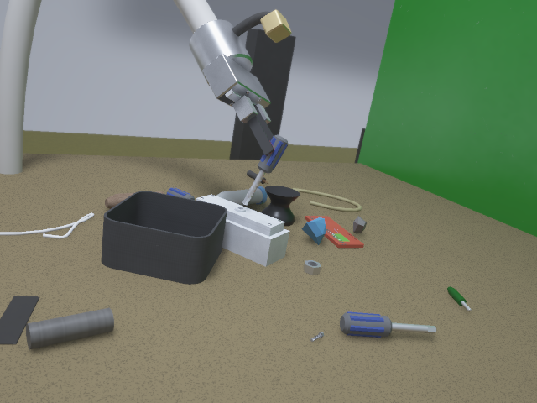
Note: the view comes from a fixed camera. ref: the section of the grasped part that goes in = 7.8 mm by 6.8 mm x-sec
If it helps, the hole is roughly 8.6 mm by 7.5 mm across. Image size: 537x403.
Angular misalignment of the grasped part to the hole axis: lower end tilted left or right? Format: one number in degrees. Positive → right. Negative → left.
-20

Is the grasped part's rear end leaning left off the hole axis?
no

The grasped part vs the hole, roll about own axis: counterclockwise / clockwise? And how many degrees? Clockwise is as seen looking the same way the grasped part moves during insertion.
Hard to tell from this view: probably between 39 degrees clockwise and 38 degrees counterclockwise. A closer look or another angle would help.

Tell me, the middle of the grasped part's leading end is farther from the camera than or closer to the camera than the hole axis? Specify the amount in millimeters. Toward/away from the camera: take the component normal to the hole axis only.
Unclear from this view: somewhere between 10.0 mm closer and 7.0 mm farther. I'd look again from closer, or from another side.

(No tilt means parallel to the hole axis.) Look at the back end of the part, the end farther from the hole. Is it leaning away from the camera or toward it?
Away

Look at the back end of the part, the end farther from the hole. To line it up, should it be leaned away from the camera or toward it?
Toward it
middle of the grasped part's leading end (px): (244, 204)
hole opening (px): (240, 208)
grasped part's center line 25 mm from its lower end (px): (253, 187)
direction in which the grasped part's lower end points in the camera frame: [-0.50, 0.85, 0.16]
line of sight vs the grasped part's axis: 79 degrees
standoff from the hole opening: 5.8 mm
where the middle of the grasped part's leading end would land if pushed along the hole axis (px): (243, 208)
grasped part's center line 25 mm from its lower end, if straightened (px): (247, 185)
